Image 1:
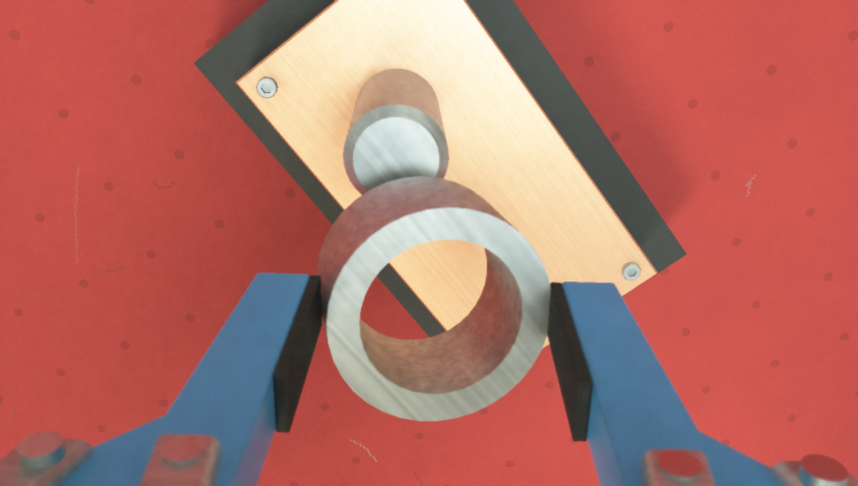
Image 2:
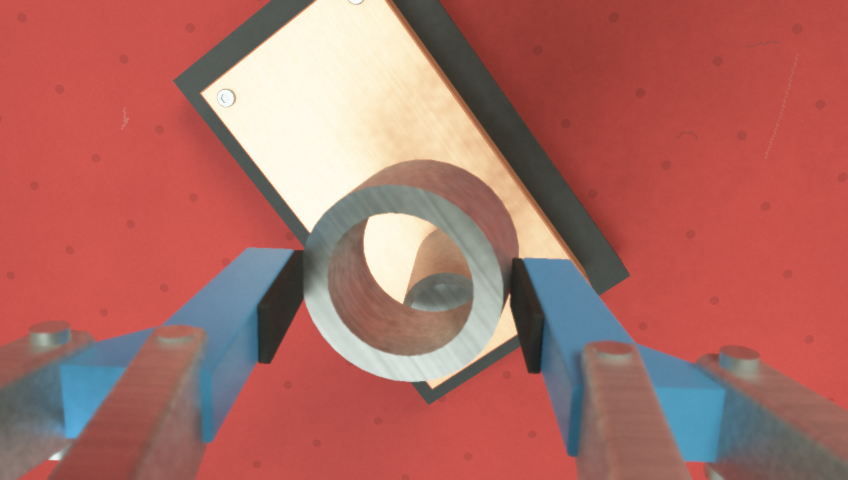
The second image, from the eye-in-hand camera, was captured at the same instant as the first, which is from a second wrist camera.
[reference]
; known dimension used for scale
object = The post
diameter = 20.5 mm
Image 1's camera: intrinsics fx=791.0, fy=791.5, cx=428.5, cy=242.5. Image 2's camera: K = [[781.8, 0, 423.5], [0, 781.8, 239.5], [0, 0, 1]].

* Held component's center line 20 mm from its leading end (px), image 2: (400, 284)
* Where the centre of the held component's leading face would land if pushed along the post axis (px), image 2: (430, 236)
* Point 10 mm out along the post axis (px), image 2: (444, 336)
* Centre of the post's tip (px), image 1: (396, 160)
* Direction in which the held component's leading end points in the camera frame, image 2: [0.24, -0.30, 0.92]
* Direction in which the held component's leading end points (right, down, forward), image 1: [-0.21, -0.31, 0.93]
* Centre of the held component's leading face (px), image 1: (417, 273)
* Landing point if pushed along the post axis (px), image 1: (416, 252)
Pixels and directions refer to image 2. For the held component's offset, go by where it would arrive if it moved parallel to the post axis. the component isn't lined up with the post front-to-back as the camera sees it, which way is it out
forward, toward the camera
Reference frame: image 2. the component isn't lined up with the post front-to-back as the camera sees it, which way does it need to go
back, away from the camera
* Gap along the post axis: 11 mm
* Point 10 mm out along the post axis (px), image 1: (395, 175)
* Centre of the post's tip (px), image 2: (446, 319)
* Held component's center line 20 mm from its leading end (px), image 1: (440, 316)
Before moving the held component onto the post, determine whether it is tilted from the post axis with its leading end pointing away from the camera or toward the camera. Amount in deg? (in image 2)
Toward, 4°
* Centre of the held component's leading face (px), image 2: (427, 249)
